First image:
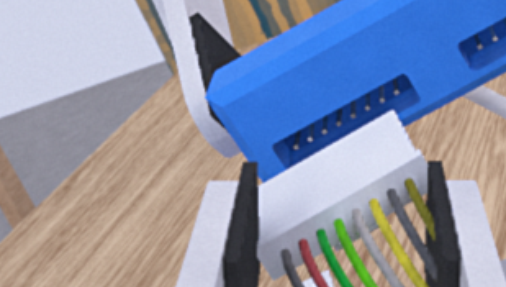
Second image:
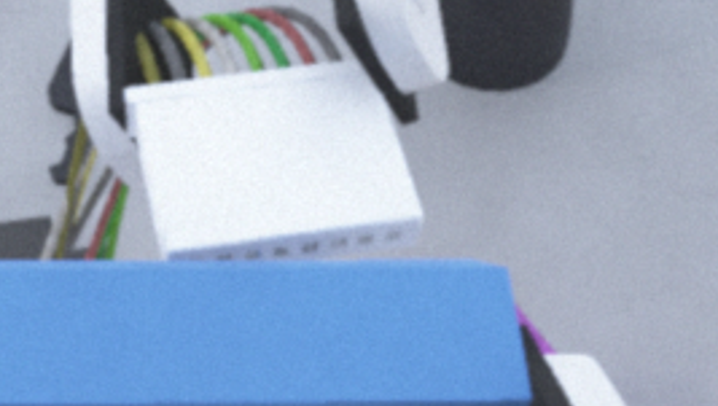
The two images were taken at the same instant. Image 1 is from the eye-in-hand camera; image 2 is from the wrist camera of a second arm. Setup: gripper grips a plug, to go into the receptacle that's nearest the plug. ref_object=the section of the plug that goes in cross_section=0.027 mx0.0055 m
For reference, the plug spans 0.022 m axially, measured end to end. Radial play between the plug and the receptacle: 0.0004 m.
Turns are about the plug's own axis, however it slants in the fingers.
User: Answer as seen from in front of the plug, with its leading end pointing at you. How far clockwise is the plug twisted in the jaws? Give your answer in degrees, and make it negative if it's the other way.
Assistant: 28.9

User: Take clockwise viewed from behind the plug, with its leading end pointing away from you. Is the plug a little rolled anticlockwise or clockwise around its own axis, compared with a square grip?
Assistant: anticlockwise

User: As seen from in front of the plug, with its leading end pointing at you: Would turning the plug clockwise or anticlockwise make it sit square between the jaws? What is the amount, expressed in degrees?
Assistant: 28.9° anticlockwise

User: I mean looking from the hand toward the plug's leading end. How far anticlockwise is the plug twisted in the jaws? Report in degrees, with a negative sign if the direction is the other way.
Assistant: 28.9
